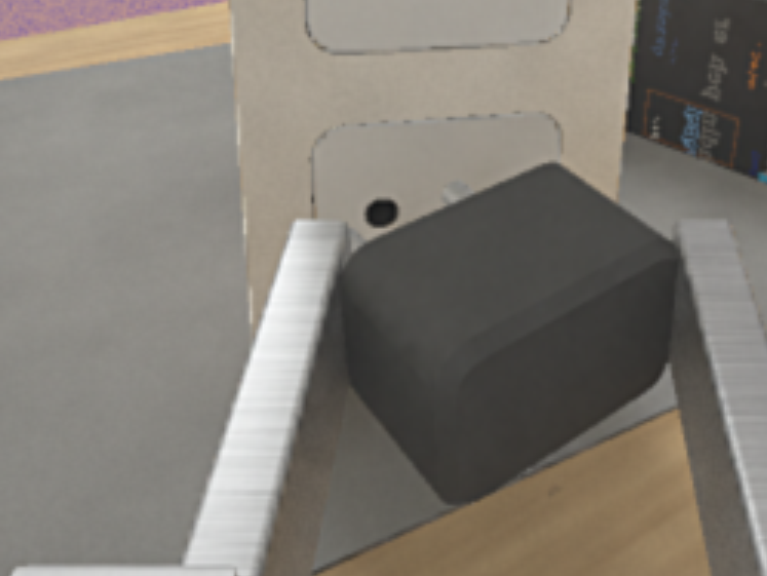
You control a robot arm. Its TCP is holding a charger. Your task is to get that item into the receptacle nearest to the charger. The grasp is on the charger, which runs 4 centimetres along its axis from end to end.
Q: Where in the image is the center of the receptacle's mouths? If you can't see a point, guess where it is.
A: (439, 207)
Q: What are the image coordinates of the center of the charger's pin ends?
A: (398, 214)
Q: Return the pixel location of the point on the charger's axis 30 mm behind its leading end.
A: (523, 329)
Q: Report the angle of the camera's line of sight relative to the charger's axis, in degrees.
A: 45.6 degrees
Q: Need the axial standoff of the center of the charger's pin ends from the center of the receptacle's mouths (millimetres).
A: 13.1 mm
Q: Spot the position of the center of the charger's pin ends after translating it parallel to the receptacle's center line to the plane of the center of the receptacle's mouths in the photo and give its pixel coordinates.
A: (387, 171)
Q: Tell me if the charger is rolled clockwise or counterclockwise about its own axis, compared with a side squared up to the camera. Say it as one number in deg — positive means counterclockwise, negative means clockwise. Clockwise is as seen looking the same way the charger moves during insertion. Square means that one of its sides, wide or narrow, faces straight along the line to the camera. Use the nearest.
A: -33.2
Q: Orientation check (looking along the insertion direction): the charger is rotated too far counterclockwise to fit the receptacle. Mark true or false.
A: True
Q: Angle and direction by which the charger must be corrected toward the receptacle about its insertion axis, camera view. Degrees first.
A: 4.5° clockwise
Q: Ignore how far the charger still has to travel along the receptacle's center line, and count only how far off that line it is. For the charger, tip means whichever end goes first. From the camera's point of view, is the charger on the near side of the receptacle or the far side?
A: The near side.
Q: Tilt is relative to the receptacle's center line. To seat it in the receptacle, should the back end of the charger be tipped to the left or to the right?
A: left
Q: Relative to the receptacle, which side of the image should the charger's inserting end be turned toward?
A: Right
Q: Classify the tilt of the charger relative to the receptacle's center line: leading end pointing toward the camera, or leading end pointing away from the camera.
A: toward
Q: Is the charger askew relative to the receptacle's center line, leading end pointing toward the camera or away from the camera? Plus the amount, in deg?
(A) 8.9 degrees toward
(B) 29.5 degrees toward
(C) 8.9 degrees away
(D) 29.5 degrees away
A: A
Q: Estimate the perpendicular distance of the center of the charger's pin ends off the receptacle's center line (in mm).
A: 11.5 mm
